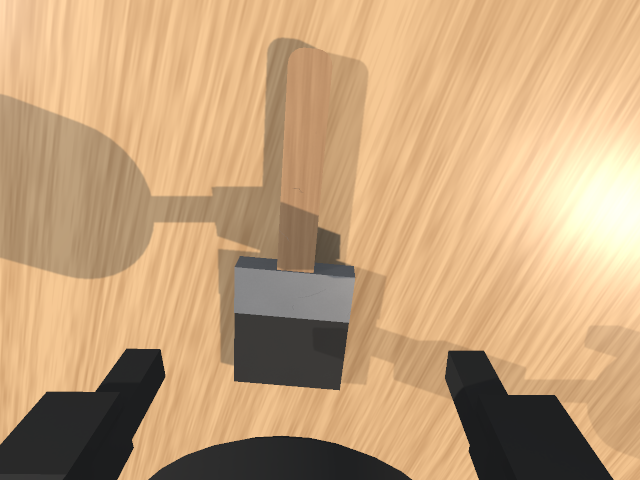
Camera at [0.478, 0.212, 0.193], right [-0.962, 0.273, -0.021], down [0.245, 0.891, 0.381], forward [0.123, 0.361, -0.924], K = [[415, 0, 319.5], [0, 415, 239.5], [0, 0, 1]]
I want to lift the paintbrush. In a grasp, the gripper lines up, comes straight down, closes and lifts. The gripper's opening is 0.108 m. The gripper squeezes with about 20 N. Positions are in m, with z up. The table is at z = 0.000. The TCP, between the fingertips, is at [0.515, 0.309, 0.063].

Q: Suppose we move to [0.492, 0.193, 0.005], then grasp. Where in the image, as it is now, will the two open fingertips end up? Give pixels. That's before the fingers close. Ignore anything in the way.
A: [153, 34] and [417, 30]

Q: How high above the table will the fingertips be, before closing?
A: 0.005 m

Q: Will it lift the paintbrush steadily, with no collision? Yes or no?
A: No
